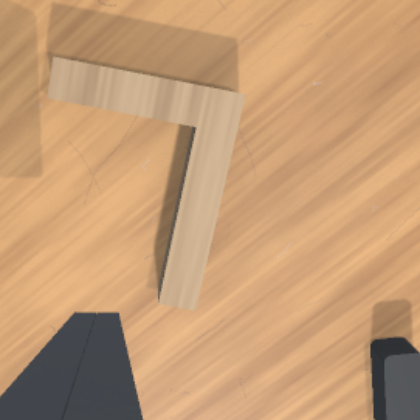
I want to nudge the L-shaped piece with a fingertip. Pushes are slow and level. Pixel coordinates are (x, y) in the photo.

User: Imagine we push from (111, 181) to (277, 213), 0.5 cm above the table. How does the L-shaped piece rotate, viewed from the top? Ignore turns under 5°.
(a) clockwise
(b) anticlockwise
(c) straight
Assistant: b
